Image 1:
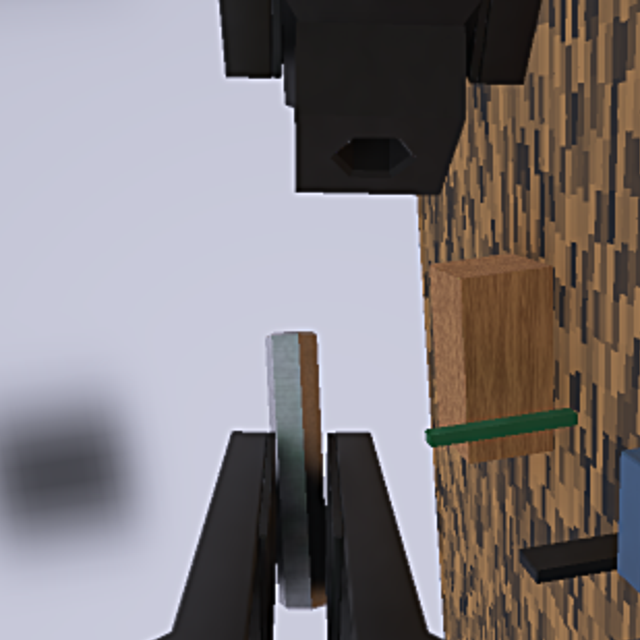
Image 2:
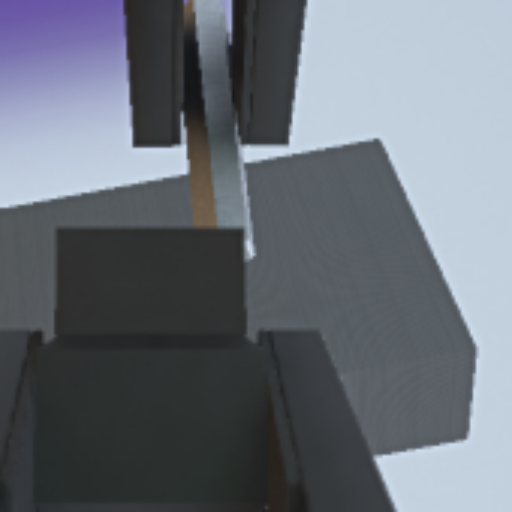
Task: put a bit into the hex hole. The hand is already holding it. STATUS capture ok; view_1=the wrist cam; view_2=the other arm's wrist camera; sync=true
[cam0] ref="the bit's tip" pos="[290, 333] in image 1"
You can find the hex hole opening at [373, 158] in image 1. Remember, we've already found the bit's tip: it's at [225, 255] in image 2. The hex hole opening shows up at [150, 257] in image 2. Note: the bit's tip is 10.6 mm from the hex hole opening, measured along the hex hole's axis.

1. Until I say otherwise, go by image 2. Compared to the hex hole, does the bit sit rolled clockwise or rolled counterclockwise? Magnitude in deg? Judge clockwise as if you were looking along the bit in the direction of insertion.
counterclockwise, 14 degrees
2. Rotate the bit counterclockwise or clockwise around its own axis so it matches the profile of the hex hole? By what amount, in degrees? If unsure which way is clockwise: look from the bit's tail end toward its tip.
clockwise, 14 degrees
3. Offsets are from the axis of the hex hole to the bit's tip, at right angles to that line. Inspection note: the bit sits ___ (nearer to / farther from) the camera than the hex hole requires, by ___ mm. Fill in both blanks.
Farther from, 28 mm
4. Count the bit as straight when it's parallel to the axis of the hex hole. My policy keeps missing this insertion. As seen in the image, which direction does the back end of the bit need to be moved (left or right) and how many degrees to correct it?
Right, 4 degrees
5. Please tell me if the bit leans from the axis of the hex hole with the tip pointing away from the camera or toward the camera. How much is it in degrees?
toward, 13 degrees
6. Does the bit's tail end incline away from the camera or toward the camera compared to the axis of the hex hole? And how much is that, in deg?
away, 13 degrees
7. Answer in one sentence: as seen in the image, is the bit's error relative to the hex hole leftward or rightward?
Its error is rightward.
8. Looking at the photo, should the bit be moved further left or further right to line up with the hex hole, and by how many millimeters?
Further left, 8 mm
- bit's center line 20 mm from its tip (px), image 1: [297, 476]
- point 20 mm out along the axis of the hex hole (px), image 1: [373, 336]
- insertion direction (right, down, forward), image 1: [0.01, -0.99, 0.13]
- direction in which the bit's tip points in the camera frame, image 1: [-0.05, -0.99, -0.09]
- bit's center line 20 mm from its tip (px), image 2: [211, 124]
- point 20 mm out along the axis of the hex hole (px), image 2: [150, 70]
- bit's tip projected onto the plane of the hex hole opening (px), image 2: [227, 339]
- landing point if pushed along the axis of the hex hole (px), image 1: [291, 261]
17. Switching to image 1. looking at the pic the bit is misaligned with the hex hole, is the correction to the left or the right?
to the right
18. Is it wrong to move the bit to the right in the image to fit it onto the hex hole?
No
